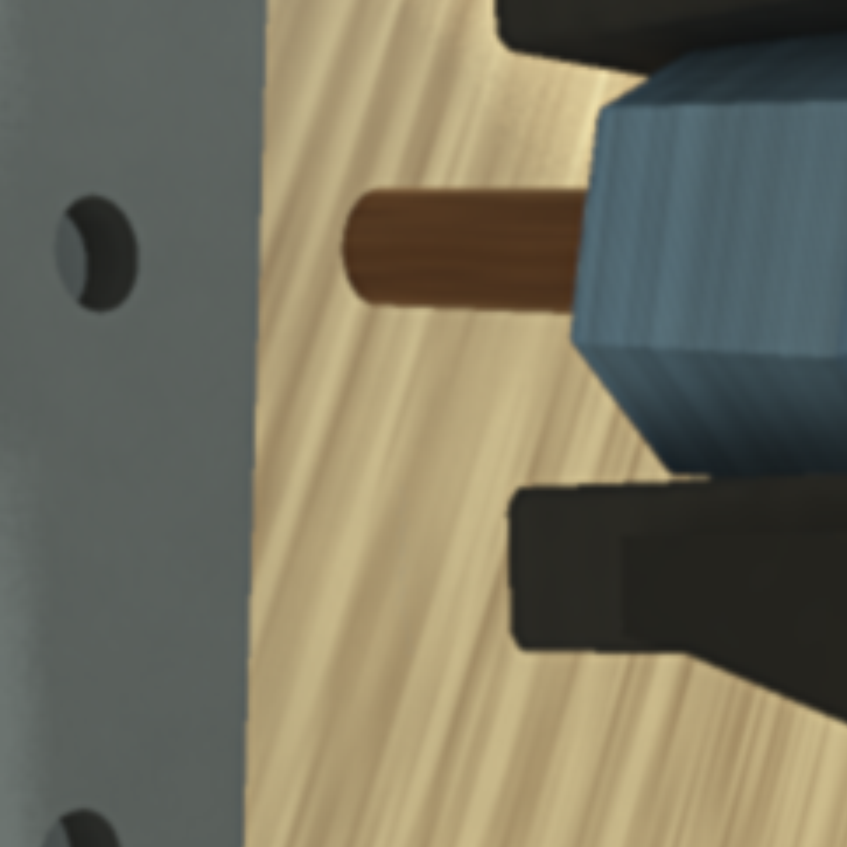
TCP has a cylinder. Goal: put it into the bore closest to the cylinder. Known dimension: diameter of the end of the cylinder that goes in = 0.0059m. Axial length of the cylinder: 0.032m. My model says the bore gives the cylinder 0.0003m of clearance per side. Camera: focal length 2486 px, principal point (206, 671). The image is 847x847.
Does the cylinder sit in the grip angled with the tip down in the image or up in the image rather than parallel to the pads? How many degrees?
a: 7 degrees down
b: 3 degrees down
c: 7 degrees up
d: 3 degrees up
c
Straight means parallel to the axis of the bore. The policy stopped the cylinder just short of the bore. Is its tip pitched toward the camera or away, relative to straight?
Its tip is pitched away from the camera.
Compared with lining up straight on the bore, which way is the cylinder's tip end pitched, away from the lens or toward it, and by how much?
Away from the lens, 2°
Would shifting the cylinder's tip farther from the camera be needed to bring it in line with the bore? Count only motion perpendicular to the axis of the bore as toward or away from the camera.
no
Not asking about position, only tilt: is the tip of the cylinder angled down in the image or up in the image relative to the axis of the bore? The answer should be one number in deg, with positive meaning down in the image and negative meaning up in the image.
-6
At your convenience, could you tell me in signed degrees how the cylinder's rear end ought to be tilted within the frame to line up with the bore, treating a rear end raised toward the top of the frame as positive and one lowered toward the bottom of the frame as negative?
+6°
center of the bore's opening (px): (97, 253)
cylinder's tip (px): (380, 247)
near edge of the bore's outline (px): (55, 259)
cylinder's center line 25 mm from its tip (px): (818, 257)
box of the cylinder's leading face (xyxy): [341, 187, 418, 306]
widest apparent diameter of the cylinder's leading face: 119 px
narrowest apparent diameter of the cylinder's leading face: 76 px
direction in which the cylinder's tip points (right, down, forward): [-0.71, -0.13, 0.69]
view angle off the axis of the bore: 45 degrees
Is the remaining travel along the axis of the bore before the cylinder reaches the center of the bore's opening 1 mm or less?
no
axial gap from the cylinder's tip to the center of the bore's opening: 18.6 mm
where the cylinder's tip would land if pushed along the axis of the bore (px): (121, 279)
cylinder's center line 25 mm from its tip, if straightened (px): (825, 191)
